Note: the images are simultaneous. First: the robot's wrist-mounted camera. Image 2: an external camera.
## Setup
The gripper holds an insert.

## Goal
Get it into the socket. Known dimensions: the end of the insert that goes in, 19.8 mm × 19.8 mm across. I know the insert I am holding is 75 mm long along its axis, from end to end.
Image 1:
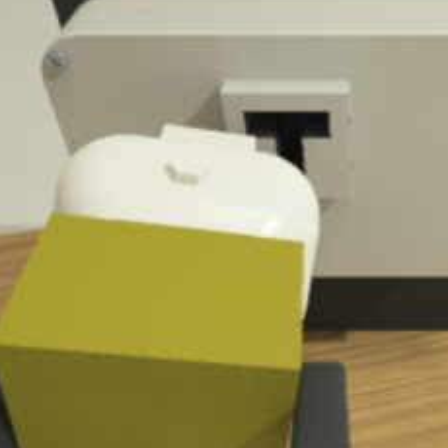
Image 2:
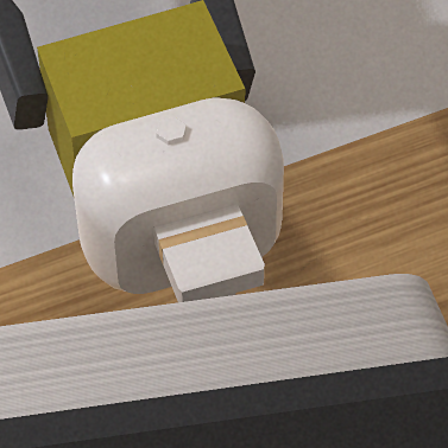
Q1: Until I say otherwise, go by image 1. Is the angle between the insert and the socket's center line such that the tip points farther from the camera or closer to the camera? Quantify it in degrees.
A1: Farther, 1 degree
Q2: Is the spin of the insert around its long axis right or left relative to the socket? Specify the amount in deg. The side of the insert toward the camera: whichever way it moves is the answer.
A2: Right, 11 degrees
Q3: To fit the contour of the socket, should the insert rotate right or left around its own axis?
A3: Left
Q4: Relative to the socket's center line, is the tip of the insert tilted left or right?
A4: Left
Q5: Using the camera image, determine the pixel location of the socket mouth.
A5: [289, 149]
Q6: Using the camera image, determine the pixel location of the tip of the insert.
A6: [210, 166]
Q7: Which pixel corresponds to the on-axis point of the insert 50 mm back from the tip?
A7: [178, 316]
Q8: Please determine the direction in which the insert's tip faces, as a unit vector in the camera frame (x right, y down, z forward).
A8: [-0.05, -0.70, 0.71]
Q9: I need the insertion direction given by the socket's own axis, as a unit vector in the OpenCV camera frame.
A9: [0.00, -0.71, 0.71]
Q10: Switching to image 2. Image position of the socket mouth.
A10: [157, 348]
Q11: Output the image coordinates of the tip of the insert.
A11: [223, 303]
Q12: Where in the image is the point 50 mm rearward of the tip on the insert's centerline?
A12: [154, 139]
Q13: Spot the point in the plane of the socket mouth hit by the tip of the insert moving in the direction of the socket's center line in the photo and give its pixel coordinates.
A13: [234, 336]
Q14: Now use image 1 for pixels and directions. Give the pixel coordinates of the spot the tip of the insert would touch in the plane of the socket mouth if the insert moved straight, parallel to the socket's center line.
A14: [216, 146]
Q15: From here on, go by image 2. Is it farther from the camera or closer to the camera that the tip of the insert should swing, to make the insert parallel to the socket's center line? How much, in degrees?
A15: Closer, 1 degree
